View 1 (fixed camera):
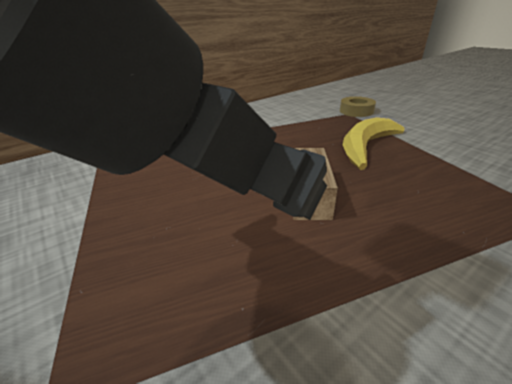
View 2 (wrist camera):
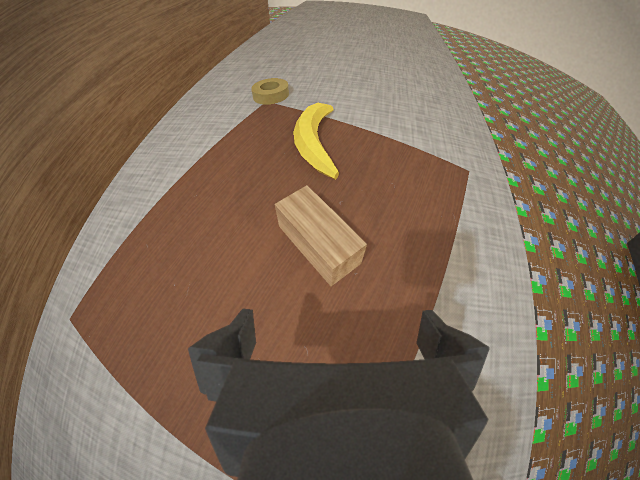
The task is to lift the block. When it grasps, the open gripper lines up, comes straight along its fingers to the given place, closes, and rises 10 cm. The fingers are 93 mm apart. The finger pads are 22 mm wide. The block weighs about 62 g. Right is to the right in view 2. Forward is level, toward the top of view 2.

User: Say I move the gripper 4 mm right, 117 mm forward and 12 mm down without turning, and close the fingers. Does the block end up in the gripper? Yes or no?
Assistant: No

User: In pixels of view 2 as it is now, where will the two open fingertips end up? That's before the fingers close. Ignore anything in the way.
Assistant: (279, 183) and (394, 185)

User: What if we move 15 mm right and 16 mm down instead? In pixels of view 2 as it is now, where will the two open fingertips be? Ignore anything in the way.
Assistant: (284, 333) and (432, 331)

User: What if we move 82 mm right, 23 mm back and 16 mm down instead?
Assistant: (396, 368) and (518, 351)

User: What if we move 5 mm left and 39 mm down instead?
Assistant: (259, 339) and (393, 340)

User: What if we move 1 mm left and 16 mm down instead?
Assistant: (257, 332) and (408, 333)

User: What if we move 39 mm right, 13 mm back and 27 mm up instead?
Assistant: (326, 343) and (505, 331)

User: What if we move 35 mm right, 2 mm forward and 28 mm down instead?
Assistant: (318, 335) and (452, 330)

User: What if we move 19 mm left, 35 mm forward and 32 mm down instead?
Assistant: (242, 287) and (372, 290)

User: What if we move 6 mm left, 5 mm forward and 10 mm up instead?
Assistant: (239, 313) and (413, 315)
